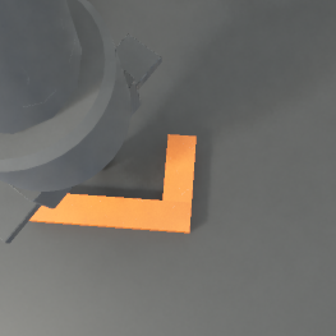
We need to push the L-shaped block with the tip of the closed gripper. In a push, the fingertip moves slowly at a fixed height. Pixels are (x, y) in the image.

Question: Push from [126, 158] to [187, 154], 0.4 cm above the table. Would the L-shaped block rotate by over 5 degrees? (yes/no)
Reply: yes

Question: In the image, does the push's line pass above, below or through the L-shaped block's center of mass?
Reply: Above it

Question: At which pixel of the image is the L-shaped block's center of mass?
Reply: [131, 199]

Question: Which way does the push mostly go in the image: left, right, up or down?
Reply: right
